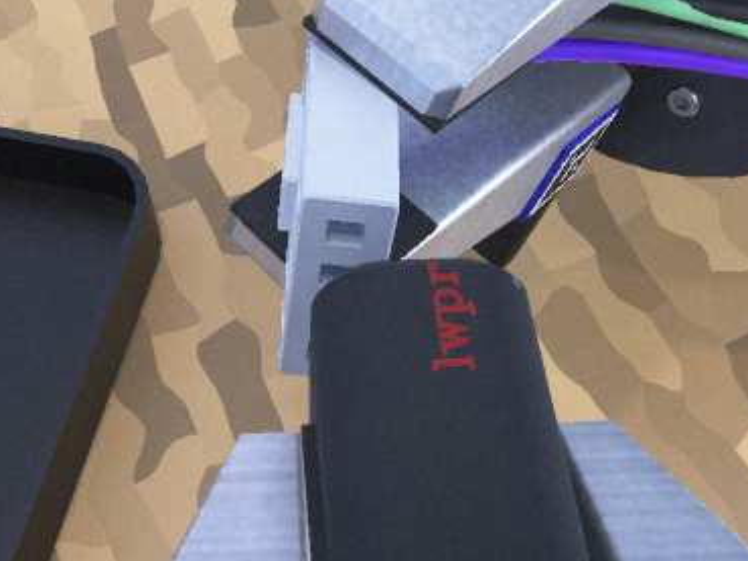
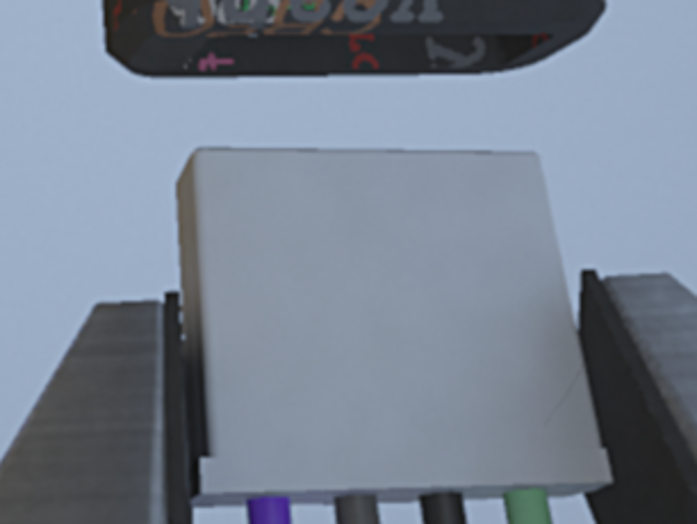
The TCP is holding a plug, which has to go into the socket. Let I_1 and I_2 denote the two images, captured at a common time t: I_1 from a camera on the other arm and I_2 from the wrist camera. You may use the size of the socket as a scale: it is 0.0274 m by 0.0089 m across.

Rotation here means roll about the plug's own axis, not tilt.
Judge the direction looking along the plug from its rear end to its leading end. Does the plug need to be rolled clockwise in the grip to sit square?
no
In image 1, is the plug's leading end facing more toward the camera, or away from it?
toward
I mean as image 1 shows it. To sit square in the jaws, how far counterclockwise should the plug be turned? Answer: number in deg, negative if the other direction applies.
-11
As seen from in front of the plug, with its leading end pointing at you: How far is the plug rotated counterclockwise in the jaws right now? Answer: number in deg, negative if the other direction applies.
+11
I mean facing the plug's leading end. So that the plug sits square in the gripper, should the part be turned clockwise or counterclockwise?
clockwise
